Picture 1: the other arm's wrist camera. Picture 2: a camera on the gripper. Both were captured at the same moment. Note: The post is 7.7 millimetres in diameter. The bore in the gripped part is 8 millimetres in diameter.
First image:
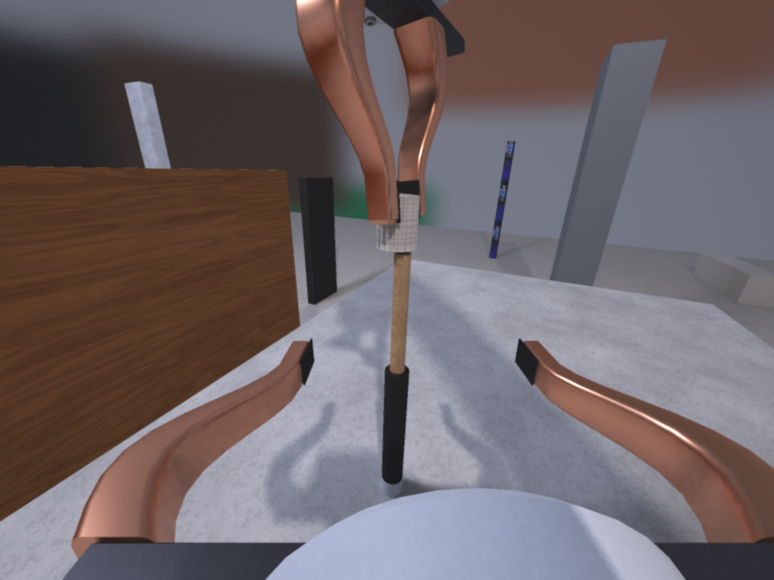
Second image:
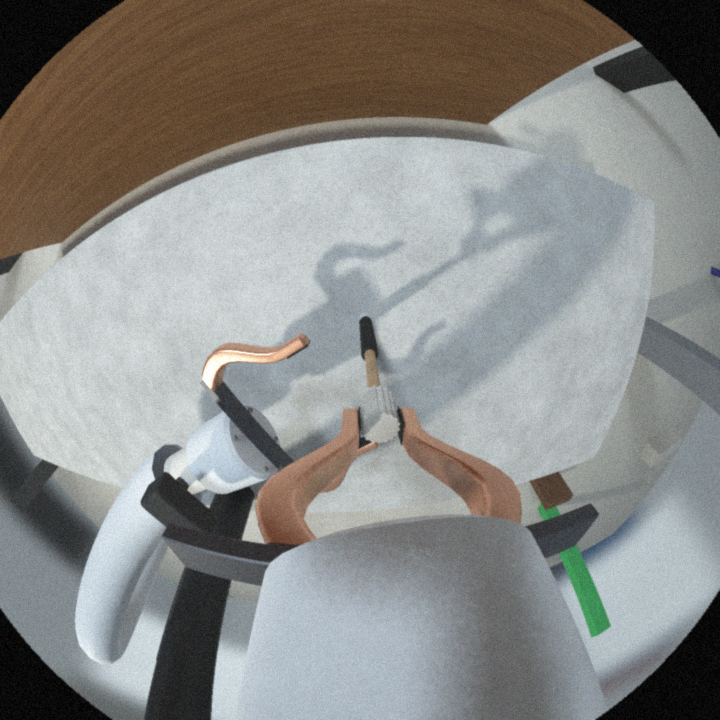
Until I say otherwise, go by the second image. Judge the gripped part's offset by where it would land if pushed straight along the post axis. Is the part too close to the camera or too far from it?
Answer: Too close
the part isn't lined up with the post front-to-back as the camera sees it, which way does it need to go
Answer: back, away from the camera
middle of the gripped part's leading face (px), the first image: (396, 247)
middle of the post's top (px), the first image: (402, 252)
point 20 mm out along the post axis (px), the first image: (405, 206)
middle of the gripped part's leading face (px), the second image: (376, 400)
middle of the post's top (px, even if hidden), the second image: (376, 403)
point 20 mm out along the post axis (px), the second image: (379, 428)
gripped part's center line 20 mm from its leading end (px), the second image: (379, 425)
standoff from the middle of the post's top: 2.0 mm
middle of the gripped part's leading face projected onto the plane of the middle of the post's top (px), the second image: (376, 398)
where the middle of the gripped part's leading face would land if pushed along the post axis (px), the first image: (396, 251)
